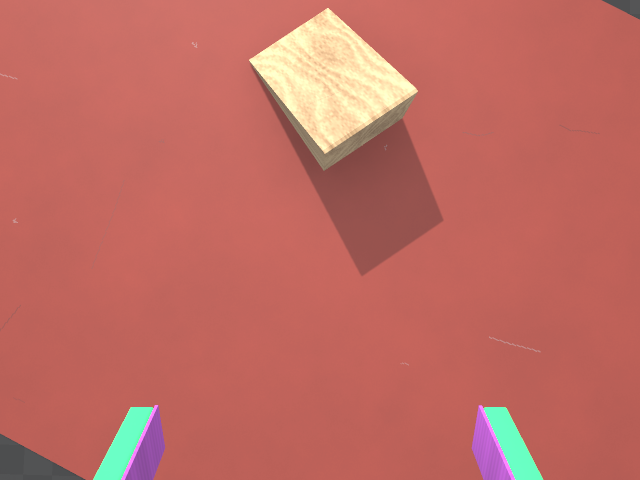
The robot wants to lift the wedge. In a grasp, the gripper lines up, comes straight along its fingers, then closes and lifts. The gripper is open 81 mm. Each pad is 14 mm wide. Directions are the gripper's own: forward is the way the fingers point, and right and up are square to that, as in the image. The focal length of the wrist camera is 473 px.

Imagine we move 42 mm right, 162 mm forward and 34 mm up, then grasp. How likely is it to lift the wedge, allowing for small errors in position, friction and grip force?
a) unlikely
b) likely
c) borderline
a

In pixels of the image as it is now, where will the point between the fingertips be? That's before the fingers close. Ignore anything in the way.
(395, 158)

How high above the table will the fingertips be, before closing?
19 mm

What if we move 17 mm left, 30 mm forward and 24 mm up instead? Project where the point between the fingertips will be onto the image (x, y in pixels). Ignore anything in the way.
(263, 291)

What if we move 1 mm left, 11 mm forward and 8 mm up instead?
(316, 373)

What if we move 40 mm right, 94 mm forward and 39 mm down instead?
(402, 342)

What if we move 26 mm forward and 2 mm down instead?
(318, 368)

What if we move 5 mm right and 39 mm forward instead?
(332, 339)

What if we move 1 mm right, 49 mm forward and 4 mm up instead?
(322, 315)

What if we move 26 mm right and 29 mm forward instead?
(401, 358)

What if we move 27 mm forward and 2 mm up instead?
(318, 356)
